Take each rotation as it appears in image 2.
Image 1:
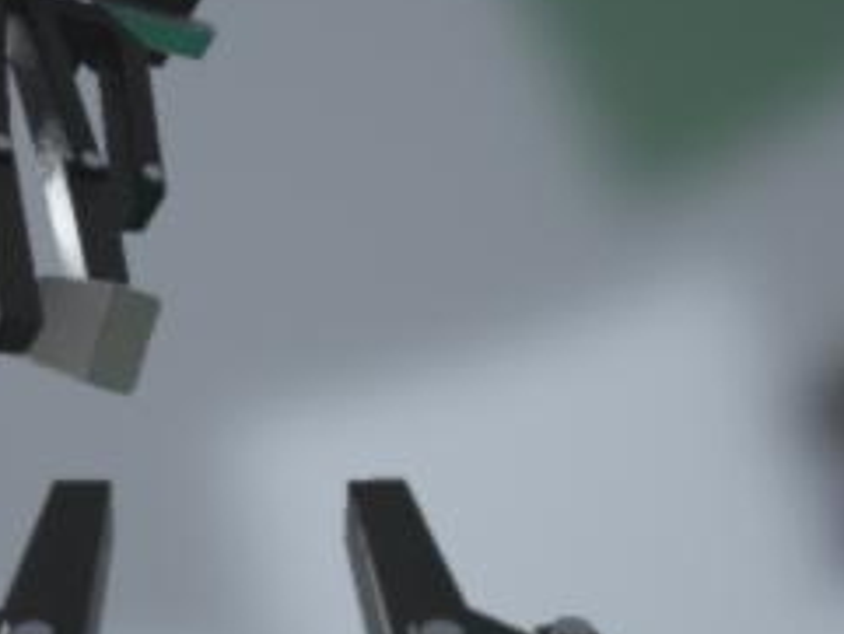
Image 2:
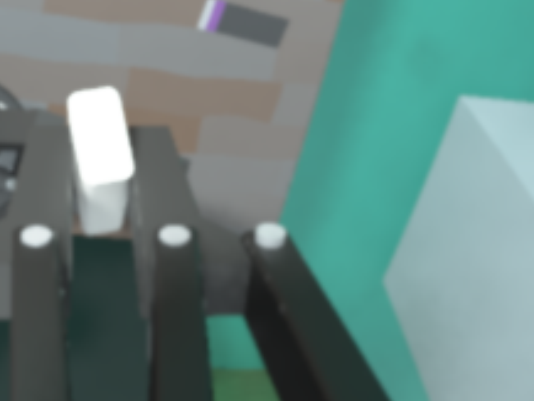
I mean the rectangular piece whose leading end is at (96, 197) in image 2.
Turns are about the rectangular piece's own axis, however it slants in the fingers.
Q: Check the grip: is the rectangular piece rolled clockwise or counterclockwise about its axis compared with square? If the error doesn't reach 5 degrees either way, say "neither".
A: counterclockwise
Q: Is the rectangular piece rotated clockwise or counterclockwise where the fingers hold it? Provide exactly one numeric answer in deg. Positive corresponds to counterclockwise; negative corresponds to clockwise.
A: 10
